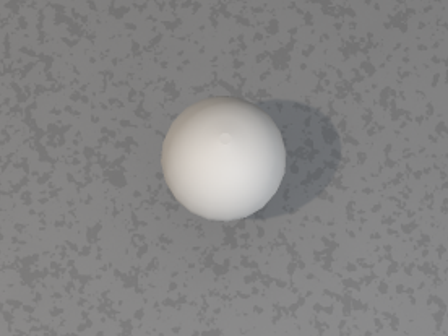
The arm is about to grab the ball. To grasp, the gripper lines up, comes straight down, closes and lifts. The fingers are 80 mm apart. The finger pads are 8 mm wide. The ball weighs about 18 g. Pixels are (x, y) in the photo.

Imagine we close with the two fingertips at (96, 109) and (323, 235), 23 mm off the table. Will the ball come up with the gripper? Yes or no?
Yes
